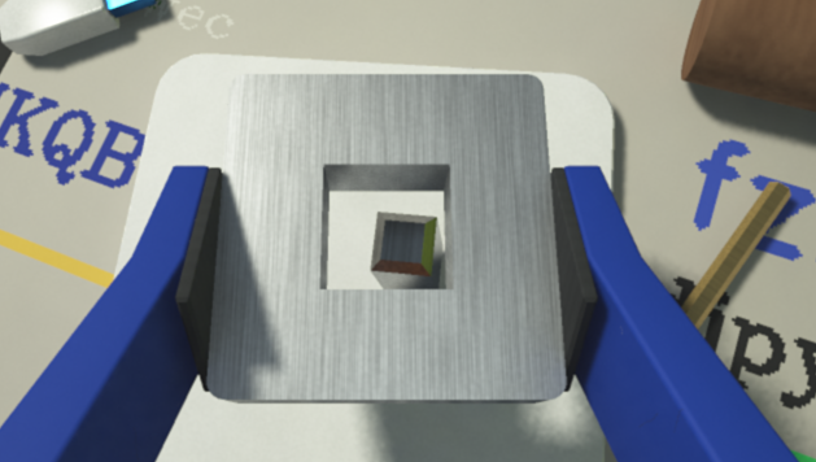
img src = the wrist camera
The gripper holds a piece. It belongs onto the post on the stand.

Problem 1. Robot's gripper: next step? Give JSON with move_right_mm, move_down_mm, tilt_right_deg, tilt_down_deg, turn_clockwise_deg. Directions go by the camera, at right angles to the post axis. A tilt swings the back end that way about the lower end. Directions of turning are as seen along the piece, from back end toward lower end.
{"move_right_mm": 2.0, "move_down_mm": -3.2, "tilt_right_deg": -7, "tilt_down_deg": 1, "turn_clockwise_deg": 7}
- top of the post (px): [402, 241]
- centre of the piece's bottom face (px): [386, 246]
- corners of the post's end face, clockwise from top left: [385, 219], [425, 223], [421, 263], [380, 259]
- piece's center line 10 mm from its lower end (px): [386, 231]
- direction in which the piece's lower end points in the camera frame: [0.00, 0.33, 0.94]
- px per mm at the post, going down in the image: 5.1
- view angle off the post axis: 14°
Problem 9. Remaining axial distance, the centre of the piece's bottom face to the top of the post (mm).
Unclear when looking along the axis: about 3 to 18 mm. A side view would help.
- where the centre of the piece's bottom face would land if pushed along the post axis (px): [392, 258]
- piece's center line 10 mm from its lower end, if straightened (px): [379, 233]
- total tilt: 7°
